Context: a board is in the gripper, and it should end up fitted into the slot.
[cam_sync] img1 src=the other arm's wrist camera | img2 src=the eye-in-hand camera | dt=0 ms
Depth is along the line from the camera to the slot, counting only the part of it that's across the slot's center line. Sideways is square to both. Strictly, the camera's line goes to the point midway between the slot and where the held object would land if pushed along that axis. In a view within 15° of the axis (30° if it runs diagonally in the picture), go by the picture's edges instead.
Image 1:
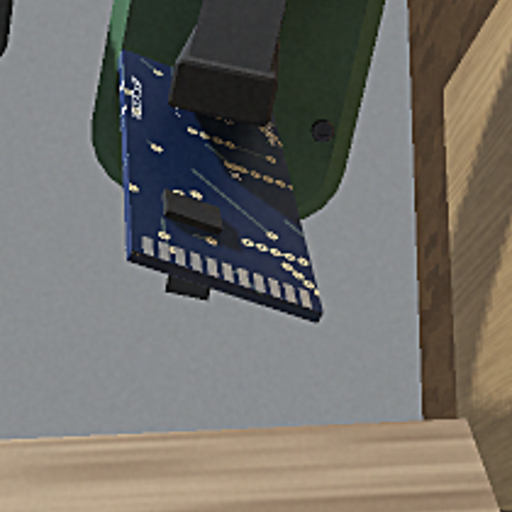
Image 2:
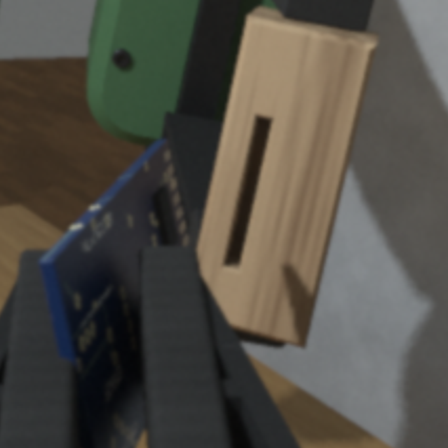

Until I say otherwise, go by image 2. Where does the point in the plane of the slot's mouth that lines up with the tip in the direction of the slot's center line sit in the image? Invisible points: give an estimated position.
[206, 183]

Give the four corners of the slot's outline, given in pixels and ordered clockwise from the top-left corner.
[257, 116], [272, 120], [238, 270], [223, 266]

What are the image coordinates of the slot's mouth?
[247, 194]

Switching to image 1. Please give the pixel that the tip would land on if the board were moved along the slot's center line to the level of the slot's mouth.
[246, 418]

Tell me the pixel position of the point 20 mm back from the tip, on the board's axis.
[213, 199]

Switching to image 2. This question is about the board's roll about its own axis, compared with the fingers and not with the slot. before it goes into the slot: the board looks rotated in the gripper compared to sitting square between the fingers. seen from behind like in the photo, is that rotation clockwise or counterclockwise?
counterclockwise

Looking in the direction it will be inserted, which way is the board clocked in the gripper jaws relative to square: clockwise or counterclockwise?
Counterclockwise

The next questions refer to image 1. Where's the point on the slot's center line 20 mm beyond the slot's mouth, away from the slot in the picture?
[228, 351]

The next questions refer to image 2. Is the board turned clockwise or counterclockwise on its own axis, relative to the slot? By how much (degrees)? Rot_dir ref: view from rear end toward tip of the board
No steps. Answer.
24° counterclockwise

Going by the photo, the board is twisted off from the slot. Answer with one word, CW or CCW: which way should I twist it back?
CW

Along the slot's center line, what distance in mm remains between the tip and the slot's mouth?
23 mm

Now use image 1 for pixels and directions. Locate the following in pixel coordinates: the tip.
[227, 288]

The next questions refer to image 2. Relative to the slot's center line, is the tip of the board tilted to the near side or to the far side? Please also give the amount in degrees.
0°

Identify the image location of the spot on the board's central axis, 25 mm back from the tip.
[141, 281]

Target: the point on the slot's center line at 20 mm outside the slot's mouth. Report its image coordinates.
[229, 230]

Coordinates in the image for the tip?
[179, 223]

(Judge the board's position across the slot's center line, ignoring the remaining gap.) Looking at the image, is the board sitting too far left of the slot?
Yes

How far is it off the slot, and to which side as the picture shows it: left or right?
6 mm to the left

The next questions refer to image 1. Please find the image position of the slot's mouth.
[245, 468]

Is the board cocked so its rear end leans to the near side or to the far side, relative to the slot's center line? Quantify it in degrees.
0°

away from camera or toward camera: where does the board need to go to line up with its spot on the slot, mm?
away from camera, 7 mm
